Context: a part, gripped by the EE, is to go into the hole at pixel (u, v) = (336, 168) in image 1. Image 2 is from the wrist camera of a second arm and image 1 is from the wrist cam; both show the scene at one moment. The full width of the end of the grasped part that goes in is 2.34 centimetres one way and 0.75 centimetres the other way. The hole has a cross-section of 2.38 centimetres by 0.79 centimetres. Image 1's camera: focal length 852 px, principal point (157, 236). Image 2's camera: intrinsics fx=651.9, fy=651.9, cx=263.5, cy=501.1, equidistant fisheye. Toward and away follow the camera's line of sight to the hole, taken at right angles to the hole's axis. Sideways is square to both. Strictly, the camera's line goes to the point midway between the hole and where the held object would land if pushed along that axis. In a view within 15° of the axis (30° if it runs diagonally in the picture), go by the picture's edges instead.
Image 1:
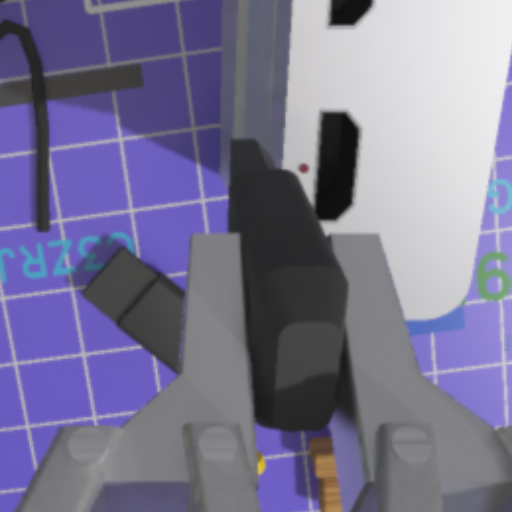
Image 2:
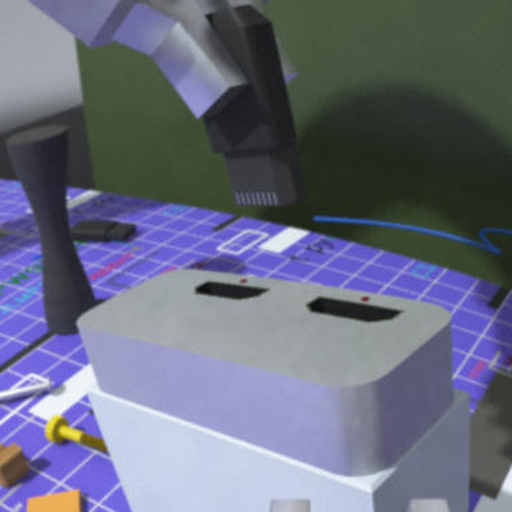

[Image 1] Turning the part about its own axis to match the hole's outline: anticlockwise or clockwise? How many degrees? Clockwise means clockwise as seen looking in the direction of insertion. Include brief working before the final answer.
Across its tip, its midline runs from (228, 198) to (268, 198)
Matched to the hole, that would run from (228, 198) to (268, 198)
So it's rolled about 0°
=> 0°
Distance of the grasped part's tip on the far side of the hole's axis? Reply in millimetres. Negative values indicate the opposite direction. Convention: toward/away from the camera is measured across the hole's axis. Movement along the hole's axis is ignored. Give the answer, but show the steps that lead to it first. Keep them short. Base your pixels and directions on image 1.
Image 1: tip at (248, 198), hole at (336, 168)
Image 2: tip at (266, 201), hole at (227, 290)
Let g be the gap along the axis, d the offset away from image 1's camera, and s the offset to the right in image 1
s ≈ -17.8 mm
In image 1 it looks -2.5 mm out along the axis: 0.41 g + 0.91 d + 0.11 s = -2.5
In image 2 it looks 22.7 mm out along the axis: 0.94 g + 0.14 d - 0.3 s = 22.7
Solving: g = 19.9 mm, d = -9.6 mm
=> -9.6
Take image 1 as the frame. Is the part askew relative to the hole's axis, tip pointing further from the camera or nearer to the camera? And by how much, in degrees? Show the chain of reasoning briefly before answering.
If it were straight, the part would be seen about 24° from end-on
It's seen about 25° from end-on
Its rear end leans 25 - 24 = 1° further from the camera, so its tip points nearer to the camera
=> nearer, 1°
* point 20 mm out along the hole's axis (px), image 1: (357, 206)
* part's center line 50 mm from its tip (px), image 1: (297, 352)
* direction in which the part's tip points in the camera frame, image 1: [-0.03, -0.44, 0.90]
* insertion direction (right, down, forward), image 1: [0.00, -0.43, 0.90]
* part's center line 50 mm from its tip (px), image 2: (226, 31)
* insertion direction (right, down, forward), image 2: [0.18, 0.76, 0.62]
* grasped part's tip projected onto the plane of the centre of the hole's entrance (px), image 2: (278, 265)
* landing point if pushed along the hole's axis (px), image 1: (239, 160)
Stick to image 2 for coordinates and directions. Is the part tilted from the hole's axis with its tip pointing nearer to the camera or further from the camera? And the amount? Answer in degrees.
further, 1°
